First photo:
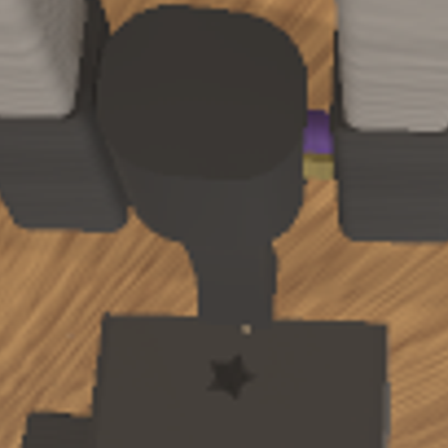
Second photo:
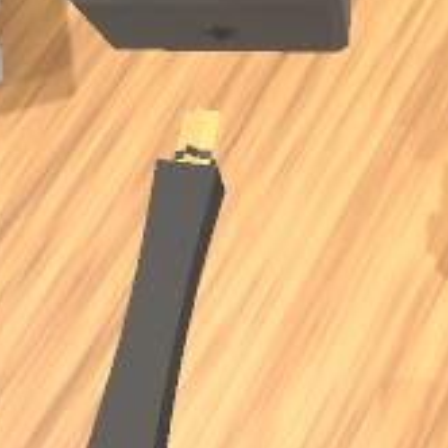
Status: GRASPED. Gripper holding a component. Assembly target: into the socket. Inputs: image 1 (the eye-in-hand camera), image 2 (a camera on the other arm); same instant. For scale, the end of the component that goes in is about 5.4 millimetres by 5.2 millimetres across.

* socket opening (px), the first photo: [230, 376]
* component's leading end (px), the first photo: [242, 310]
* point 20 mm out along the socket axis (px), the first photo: [209, 299]
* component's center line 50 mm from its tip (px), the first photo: [216, 166]
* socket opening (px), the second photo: [222, 33]
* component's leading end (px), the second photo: [205, 115]
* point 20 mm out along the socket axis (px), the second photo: [210, 180]
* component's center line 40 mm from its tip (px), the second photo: [134, 424]
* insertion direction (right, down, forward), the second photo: [0.03, -0.96, 0.28]
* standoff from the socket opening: 10.4 mm
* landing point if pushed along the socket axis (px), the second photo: [211, 42]
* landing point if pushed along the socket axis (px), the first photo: [251, 349]
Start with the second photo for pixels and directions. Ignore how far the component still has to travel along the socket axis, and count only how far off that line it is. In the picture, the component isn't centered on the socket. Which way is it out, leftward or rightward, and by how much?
Leftward, 1.3 mm
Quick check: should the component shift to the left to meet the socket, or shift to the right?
It should shift to the right.
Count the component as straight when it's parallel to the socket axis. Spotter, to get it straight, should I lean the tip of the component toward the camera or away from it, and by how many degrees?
Toward the camera, 12°
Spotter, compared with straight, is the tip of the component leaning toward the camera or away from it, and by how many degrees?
Away from the camera, 12°
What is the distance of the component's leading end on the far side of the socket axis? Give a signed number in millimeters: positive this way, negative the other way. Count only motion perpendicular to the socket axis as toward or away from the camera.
4.1
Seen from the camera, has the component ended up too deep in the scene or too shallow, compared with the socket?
Too deep
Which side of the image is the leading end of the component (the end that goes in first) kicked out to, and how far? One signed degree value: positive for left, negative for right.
-7°
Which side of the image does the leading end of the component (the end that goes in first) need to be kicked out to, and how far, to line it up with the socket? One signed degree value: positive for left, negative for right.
7°
